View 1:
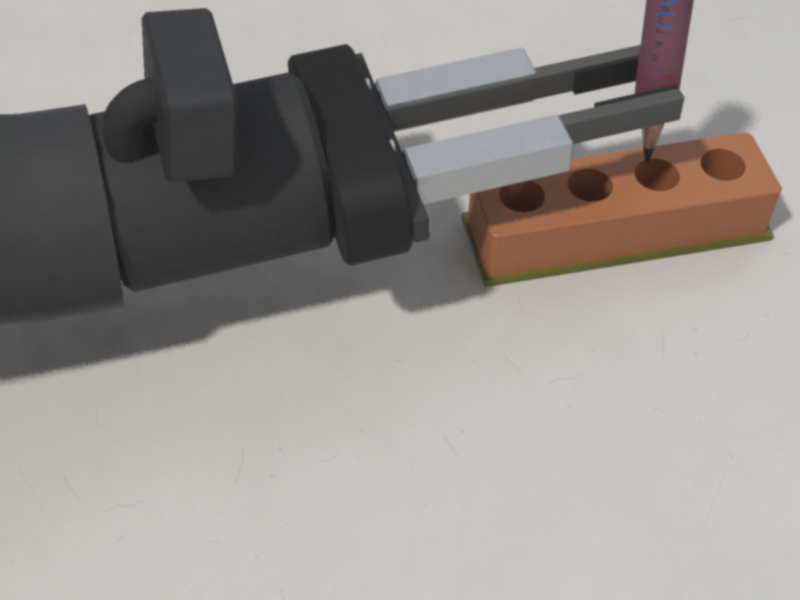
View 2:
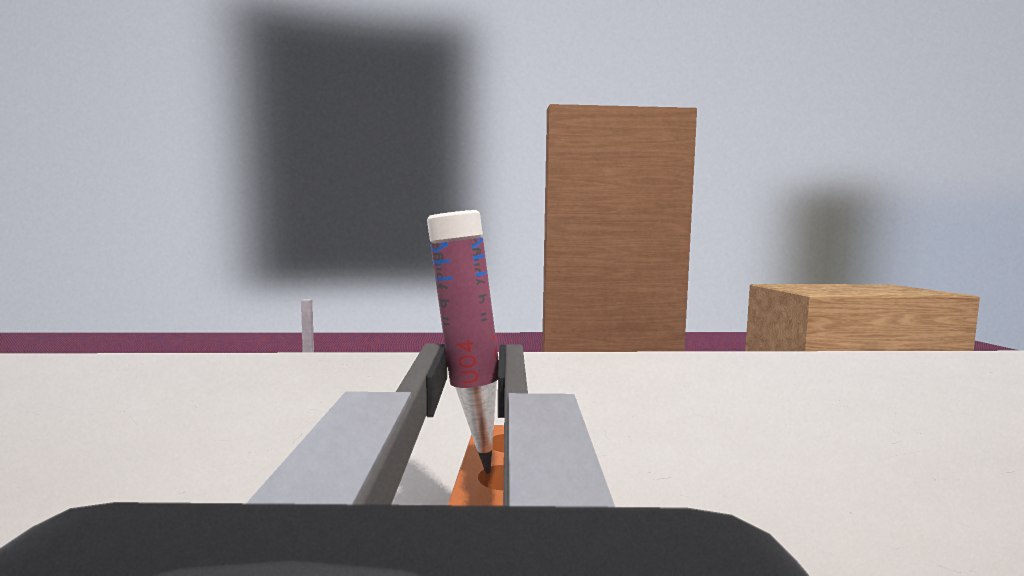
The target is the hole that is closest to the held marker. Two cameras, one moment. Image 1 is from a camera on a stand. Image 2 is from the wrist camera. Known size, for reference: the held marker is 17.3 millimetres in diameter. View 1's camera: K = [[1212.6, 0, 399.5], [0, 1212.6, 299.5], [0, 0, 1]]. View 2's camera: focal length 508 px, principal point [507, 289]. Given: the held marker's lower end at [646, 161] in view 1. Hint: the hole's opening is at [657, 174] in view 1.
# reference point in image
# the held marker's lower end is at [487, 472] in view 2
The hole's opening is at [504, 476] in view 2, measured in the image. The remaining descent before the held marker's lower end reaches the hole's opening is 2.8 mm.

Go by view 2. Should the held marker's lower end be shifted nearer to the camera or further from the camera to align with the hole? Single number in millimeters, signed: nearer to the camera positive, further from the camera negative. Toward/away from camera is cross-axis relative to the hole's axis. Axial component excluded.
-2.5

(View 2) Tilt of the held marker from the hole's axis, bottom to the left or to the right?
right

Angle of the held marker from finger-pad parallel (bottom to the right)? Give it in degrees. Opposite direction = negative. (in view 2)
8
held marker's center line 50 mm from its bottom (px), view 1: [661, 58]
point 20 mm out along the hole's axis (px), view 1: [665, 139]
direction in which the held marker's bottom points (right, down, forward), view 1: [0.03, 0.71, 0.70]
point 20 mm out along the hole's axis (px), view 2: [505, 422]
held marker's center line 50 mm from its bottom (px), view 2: [469, 331]
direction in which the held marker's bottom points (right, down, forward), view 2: [0.12, 0.99, 0.12]
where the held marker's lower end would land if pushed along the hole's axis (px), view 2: [487, 480]
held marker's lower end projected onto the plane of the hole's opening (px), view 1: [645, 166]

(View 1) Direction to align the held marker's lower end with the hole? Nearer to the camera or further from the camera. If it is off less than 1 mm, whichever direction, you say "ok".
nearer

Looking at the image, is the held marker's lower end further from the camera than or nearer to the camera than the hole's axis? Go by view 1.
further
